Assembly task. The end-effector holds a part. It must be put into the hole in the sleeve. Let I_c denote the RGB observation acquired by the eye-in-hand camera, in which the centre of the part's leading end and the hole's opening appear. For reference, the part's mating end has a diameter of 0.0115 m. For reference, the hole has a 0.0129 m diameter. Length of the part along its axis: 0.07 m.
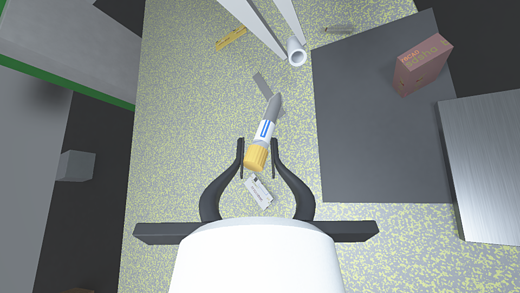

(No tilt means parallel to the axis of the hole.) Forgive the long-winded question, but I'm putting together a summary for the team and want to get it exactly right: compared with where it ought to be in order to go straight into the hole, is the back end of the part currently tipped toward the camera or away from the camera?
Away

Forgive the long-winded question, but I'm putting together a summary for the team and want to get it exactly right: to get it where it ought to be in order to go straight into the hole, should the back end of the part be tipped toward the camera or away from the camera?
Toward

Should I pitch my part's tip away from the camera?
Yes.

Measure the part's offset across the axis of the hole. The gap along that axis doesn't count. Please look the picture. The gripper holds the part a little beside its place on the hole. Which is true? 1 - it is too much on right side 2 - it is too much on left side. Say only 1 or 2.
2

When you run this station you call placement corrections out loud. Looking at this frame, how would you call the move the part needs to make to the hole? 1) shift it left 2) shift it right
2

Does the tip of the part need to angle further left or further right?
Further left

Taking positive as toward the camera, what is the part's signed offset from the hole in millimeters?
+9.2 mm
